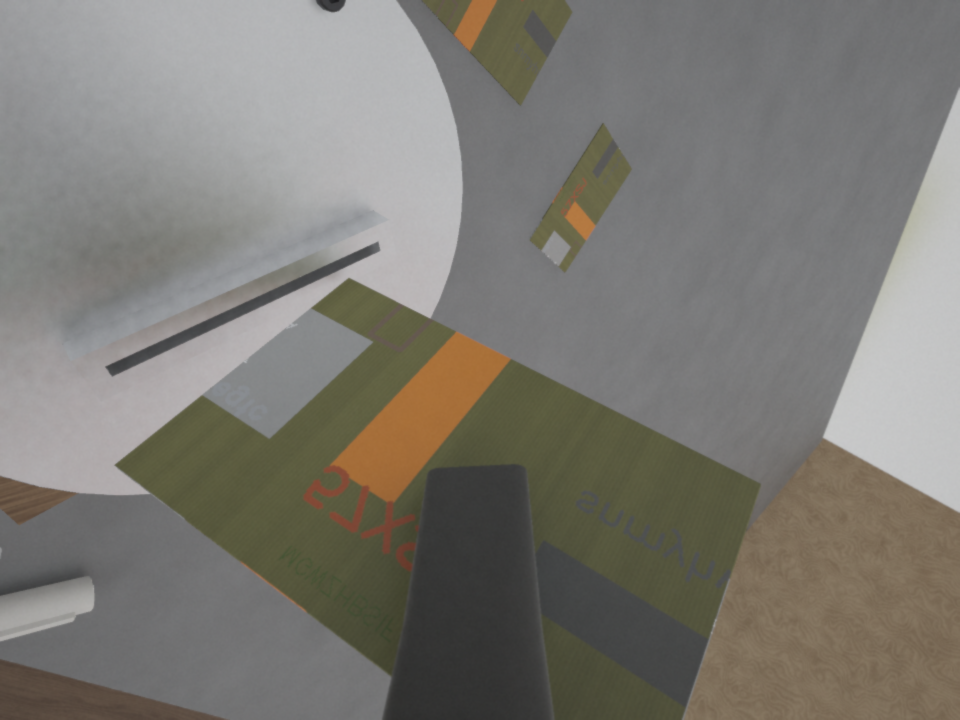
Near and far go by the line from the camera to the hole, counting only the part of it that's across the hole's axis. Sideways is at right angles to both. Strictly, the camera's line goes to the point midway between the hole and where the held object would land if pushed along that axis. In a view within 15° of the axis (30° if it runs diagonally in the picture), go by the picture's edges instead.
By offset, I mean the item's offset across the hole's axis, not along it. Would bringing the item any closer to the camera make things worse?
No

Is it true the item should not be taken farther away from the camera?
Yes

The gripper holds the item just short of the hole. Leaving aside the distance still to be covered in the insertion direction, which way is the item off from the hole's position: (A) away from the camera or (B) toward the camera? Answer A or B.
A

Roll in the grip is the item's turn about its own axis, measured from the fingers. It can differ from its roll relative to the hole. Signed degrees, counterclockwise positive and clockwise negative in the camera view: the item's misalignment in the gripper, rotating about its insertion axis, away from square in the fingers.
2°

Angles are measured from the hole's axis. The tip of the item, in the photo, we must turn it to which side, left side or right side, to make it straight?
right

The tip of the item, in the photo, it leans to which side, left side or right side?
left

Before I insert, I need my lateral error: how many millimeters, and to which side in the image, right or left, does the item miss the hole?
8 mm, left

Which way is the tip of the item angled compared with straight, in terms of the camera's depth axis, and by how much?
Toward the camera, 15°
